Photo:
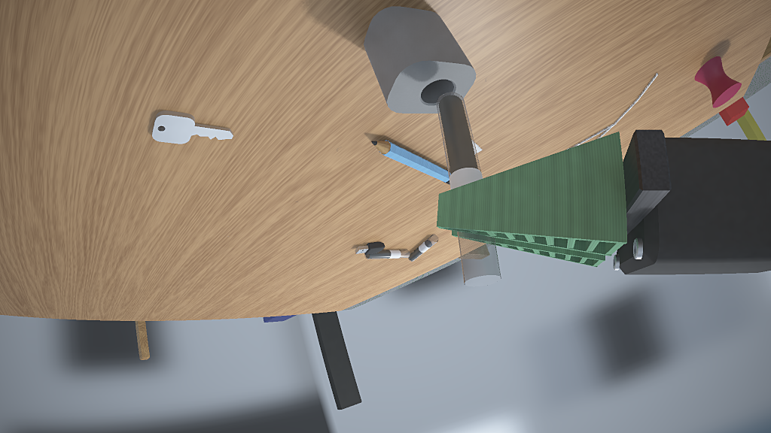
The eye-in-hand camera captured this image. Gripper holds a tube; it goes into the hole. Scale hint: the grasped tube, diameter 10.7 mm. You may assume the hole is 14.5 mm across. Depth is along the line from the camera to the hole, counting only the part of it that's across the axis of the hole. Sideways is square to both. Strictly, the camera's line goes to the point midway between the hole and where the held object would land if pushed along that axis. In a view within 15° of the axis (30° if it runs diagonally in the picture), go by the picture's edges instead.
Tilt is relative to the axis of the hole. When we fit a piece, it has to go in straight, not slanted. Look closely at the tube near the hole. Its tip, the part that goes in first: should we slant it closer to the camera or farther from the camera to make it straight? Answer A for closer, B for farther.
A

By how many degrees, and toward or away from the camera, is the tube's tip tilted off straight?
10.4 degrees, away from the camera.

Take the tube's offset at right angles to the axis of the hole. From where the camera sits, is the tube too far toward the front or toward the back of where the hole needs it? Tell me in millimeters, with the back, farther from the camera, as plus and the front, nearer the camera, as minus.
-5 mm

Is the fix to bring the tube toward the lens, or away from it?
Away from the lens, 5 mm.
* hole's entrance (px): (438, 92)
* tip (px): (449, 101)
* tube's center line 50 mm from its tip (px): (473, 219)
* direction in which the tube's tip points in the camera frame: [-0.04, -0.89, 0.46]

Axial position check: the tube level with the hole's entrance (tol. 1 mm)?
no
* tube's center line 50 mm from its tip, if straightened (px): (504, 219)
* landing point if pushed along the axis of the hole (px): (440, 83)
